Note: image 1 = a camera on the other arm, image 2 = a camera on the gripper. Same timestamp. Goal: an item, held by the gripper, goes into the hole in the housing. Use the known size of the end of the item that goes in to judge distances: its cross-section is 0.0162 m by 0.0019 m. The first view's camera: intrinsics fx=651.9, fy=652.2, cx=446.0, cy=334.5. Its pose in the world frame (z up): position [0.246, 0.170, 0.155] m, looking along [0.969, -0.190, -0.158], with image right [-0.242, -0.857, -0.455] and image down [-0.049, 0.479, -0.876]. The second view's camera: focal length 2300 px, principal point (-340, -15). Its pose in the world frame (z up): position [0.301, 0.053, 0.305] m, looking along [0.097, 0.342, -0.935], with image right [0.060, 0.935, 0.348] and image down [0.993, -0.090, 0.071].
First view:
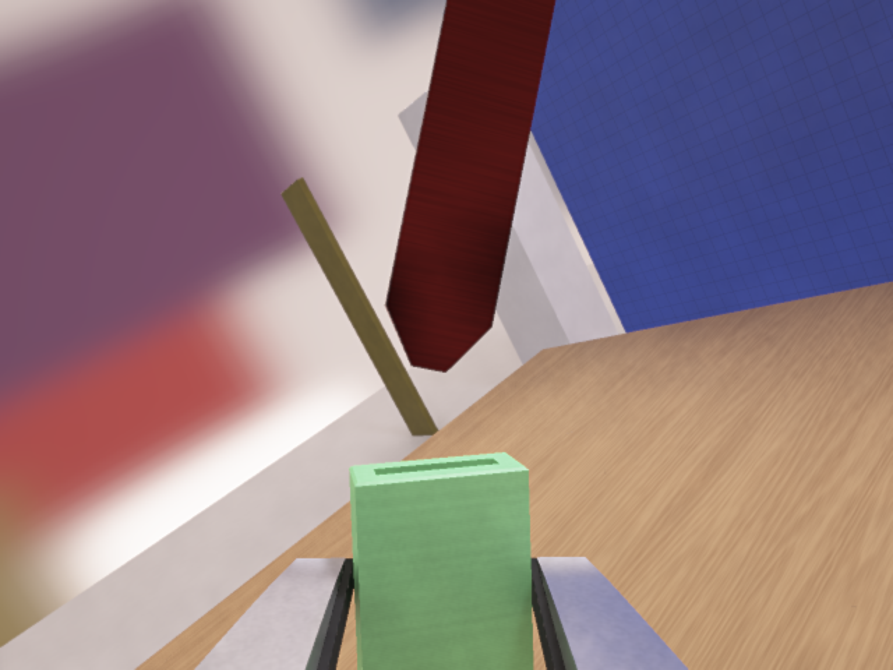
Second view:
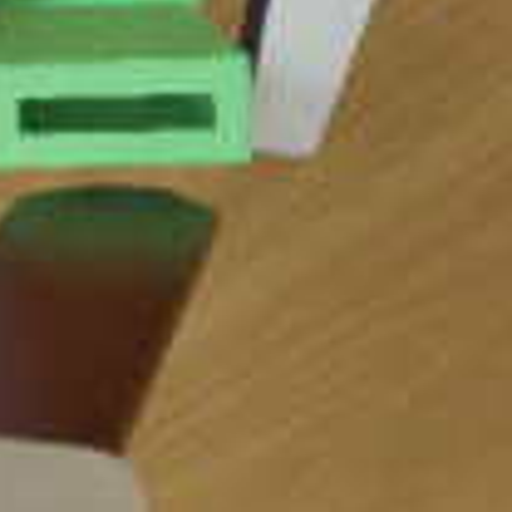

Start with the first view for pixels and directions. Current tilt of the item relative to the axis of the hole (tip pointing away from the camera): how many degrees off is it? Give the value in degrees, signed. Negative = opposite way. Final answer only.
-5.1

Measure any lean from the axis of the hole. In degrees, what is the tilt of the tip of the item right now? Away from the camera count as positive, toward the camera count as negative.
-5.1°

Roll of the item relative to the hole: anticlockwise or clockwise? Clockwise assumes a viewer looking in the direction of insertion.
clockwise

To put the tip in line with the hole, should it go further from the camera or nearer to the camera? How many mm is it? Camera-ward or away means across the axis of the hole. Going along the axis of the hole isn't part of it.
nearer, 4.4 mm

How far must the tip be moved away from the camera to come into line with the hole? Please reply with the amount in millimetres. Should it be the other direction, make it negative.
-4.4

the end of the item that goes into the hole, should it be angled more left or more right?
right
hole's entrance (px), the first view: (436, 466)
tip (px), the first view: (428, 369)
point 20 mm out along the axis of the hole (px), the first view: (432, 325)
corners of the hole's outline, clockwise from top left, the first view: (373, 469), (492, 458), (499, 463), (376, 475)
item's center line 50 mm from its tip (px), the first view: (492, 42)
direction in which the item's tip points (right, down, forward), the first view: [-0.19, 0.98, -0.04]
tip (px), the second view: (131, 190)
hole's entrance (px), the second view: (116, 114)
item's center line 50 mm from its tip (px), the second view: (23, 368)
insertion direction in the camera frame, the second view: [0.10, -0.10, 0.99]
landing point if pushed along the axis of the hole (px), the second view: (116, 162)
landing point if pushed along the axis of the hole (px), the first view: (431, 458)

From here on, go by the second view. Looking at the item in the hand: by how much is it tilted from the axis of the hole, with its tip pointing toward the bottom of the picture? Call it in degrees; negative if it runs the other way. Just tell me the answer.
-2.9
